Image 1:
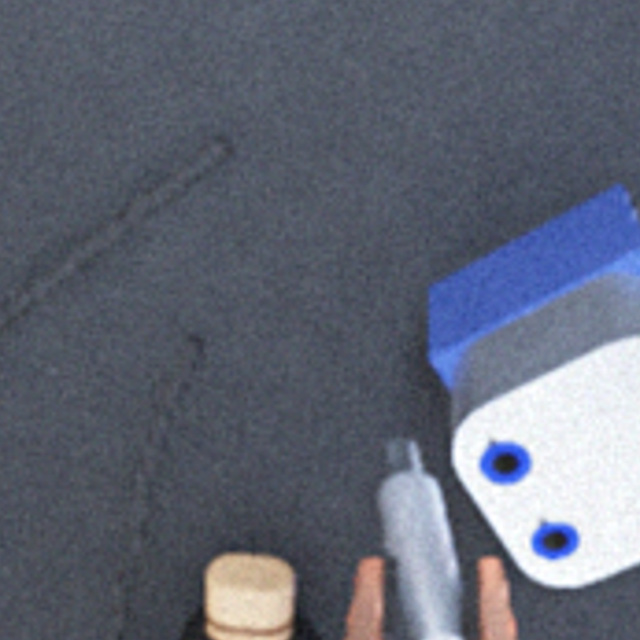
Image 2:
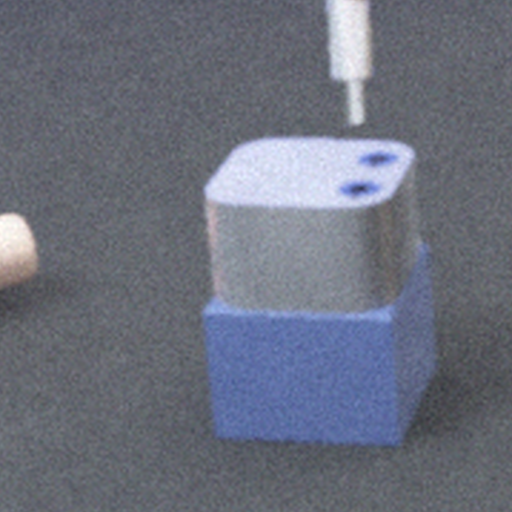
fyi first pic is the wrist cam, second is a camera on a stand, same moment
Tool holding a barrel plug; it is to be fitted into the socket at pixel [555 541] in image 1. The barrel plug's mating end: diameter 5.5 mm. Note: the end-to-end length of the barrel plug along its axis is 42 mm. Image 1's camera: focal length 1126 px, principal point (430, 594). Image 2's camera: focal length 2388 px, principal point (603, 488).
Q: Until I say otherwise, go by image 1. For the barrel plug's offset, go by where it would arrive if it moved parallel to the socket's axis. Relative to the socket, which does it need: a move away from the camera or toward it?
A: away
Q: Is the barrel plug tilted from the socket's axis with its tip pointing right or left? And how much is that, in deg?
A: 8.5° left
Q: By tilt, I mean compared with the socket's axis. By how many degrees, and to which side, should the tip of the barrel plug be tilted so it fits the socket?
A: 8.5° to the right
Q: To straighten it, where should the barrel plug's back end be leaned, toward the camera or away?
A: It should be leaned toward the camera.
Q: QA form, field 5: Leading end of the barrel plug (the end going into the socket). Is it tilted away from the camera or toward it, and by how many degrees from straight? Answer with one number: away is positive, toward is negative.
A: -10.6°
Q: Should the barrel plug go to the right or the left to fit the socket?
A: It should go to the right.
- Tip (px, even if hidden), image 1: (397, 446)
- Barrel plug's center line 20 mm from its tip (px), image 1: (416, 536)
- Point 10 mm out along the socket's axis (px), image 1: (559, 572)
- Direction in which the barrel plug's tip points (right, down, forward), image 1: [-0.16, -0.75, 0.64]
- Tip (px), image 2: (356, 125)
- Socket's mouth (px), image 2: (378, 159)
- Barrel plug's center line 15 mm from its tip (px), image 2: (351, 59)
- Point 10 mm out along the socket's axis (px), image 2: (375, 120)
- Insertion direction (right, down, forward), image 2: [0.02, 0.89, 0.46]
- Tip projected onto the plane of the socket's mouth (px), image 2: (363, 230)
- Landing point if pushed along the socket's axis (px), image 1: (400, 369)
